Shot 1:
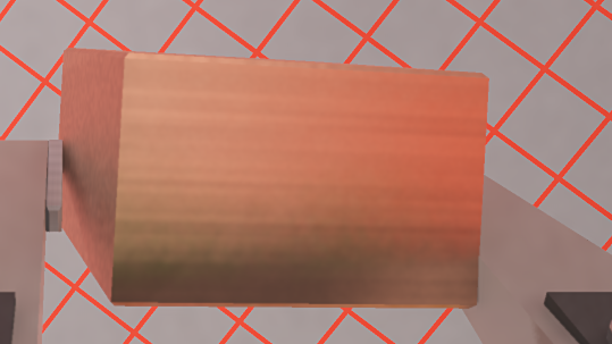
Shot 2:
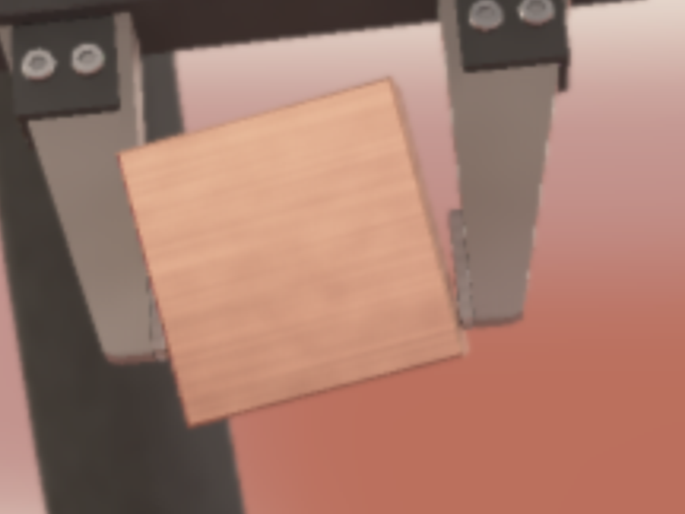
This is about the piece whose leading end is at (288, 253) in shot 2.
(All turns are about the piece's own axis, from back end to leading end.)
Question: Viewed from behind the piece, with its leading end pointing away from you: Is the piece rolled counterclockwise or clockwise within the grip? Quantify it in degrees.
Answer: 9° clockwise
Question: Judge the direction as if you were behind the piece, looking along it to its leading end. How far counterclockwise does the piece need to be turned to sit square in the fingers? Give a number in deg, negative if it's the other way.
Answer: 9
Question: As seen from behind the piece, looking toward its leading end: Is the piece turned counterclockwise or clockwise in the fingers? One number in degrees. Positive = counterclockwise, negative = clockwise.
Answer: -9
